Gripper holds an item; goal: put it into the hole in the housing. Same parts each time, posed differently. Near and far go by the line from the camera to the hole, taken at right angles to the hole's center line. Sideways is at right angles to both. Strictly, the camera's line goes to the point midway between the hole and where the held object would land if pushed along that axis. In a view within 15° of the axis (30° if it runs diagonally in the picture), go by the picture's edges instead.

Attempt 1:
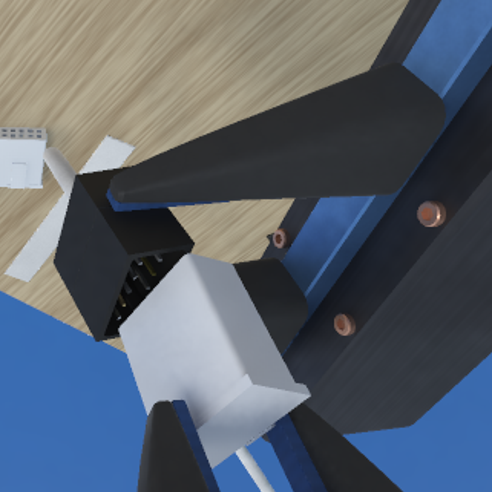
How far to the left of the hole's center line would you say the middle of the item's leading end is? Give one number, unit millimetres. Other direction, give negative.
-5
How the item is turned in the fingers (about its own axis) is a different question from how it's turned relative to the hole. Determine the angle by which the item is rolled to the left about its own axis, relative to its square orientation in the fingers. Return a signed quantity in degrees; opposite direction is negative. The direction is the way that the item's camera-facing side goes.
-19
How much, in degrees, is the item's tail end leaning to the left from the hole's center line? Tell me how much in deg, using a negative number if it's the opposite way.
9
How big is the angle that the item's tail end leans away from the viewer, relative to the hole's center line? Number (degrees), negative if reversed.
-8
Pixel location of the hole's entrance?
(142, 295)

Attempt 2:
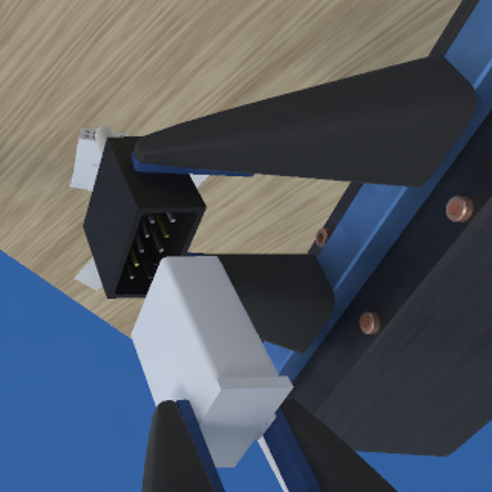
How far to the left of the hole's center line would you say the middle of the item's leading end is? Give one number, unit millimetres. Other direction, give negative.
0
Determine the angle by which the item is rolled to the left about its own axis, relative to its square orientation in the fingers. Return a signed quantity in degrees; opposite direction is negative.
0
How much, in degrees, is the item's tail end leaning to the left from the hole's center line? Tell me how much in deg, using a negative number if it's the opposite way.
0
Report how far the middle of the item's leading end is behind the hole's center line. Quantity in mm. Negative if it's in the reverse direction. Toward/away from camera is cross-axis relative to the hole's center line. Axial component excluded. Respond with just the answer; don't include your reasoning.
0
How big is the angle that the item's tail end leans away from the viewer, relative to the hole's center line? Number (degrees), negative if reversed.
0
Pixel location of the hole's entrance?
(153, 255)

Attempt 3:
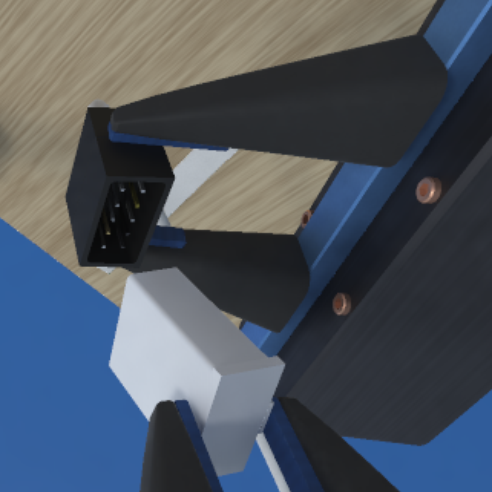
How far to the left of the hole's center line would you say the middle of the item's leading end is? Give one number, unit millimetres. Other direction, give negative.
2
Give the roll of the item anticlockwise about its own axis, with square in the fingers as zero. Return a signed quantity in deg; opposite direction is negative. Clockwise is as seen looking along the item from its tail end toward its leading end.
1
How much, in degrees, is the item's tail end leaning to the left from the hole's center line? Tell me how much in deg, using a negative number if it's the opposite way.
-19
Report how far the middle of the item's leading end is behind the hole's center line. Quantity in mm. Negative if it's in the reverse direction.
7
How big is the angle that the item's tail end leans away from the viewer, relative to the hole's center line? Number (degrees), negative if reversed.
-7
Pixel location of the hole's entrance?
(124, 225)

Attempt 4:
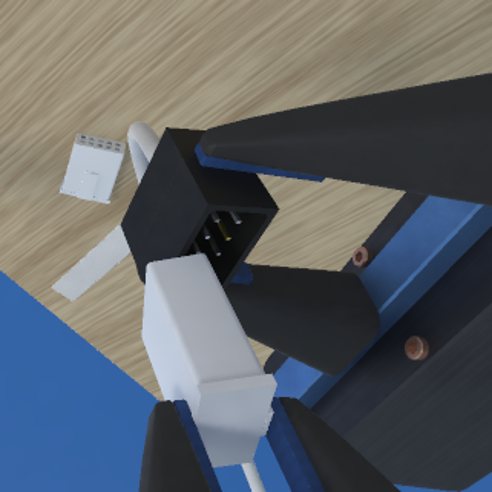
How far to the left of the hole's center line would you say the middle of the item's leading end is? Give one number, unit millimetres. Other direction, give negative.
10
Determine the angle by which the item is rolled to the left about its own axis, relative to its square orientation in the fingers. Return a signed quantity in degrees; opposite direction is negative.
13
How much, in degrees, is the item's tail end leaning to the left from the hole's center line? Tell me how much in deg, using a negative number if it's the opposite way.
0
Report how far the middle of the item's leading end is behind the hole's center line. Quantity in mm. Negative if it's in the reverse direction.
3
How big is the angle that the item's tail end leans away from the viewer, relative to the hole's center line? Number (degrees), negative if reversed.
0
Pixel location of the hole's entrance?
(211, 259)

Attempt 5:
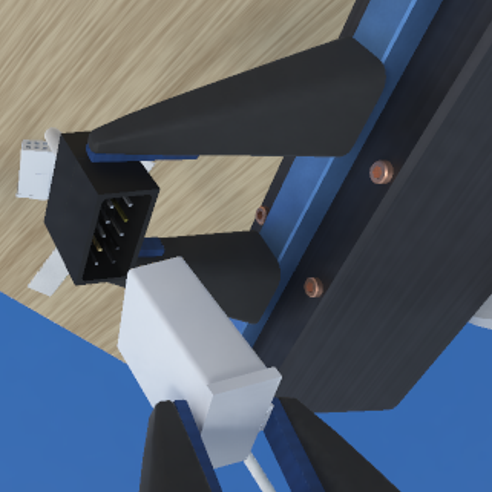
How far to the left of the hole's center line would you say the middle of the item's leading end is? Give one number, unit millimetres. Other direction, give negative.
1
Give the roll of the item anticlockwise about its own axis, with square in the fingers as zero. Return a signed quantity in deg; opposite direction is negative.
8
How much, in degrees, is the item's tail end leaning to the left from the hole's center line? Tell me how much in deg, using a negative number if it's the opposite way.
-3
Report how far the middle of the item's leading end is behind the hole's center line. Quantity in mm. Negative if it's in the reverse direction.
-2
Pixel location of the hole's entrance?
(115, 239)

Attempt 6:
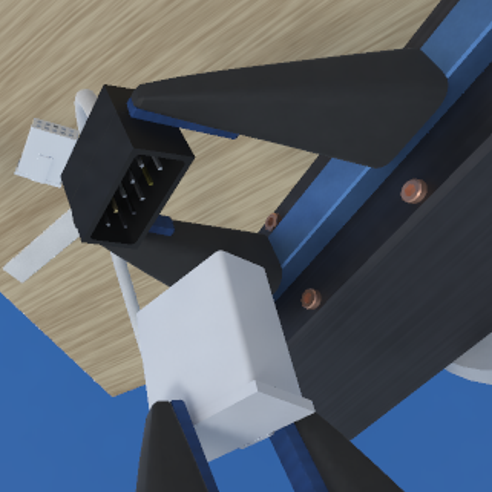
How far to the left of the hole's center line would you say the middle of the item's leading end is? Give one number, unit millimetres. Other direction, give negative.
-4
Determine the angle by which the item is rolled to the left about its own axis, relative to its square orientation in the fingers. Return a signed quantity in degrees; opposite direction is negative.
-22
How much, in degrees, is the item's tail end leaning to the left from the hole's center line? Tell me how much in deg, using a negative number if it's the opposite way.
10
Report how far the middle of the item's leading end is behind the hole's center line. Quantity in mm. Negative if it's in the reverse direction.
6
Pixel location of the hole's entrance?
(135, 202)
